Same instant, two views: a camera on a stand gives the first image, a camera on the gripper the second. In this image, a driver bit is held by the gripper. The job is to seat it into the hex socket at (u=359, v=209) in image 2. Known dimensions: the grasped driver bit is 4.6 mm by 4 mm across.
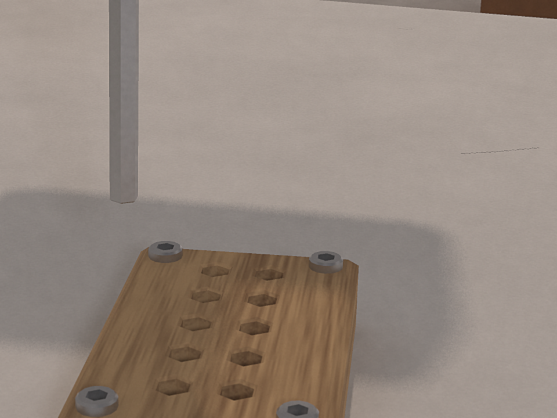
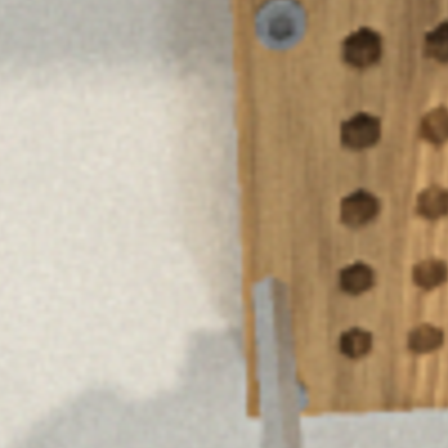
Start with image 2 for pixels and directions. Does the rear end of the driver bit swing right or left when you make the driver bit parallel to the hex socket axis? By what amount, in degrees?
1° left

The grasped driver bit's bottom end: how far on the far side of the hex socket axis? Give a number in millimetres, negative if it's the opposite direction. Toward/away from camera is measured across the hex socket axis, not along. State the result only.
-2.6

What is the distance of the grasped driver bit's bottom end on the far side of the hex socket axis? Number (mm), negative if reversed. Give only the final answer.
-2.6

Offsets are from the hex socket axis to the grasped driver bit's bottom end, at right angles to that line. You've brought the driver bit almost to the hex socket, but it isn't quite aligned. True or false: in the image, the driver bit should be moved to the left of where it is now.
False

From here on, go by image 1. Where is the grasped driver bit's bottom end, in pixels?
(123,199)

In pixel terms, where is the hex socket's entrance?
(195,322)

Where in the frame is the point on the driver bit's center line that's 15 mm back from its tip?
(123,105)

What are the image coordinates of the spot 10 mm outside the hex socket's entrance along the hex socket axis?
(195,264)

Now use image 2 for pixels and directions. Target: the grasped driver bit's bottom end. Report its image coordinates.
(270,291)

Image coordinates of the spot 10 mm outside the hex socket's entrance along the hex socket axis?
(364,253)

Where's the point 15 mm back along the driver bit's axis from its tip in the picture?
(276,368)

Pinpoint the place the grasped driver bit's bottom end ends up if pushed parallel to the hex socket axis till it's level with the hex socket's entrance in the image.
(266,202)

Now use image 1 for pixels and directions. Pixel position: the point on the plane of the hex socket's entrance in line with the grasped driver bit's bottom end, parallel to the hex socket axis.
(126,312)
